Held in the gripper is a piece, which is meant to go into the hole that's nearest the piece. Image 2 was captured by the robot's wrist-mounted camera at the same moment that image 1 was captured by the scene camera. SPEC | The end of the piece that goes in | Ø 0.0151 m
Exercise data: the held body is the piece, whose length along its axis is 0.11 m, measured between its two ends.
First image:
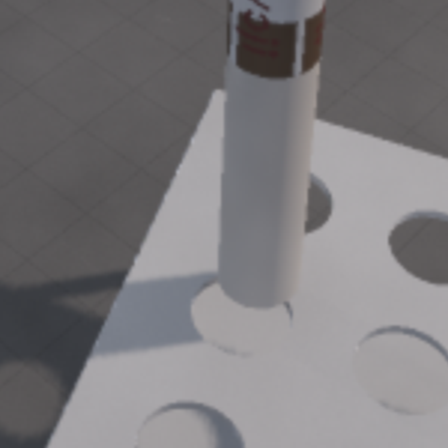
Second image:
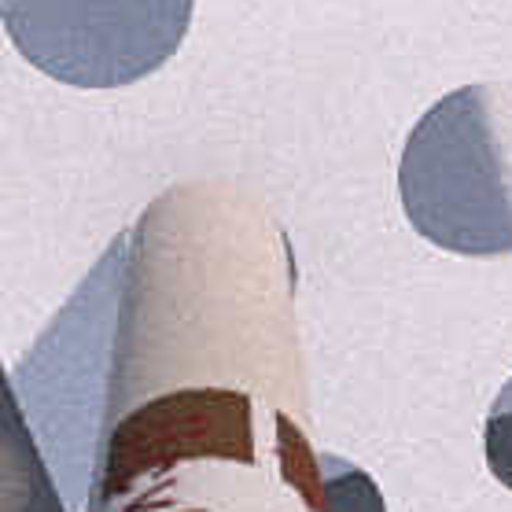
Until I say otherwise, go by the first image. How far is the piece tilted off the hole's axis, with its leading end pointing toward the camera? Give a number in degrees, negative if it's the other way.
+3

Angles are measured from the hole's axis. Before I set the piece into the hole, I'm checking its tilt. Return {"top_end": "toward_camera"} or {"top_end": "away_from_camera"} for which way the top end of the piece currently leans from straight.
{"top_end": "away_from_camera"}

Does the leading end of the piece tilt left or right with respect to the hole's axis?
right

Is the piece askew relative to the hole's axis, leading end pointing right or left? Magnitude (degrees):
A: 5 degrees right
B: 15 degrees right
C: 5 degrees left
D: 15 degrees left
A

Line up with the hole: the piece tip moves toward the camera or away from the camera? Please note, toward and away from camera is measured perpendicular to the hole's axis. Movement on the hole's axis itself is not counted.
toward

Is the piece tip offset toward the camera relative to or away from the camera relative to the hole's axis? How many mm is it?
away, 4.2 mm
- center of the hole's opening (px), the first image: x=242, y=313
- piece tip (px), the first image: x=258, y=280
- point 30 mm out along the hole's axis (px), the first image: x=263, y=205
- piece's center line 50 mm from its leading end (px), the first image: x=272, y=70
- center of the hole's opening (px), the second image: x=206, y=280
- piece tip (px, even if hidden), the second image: x=206, y=252
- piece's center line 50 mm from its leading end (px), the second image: x=206, y=466
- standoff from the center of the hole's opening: 5.1 mm
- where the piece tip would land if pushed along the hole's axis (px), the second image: x=201, y=237
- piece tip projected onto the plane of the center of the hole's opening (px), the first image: x=254, y=297

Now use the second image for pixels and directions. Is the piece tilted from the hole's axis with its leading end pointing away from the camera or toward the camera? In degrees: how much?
away, 2 degrees
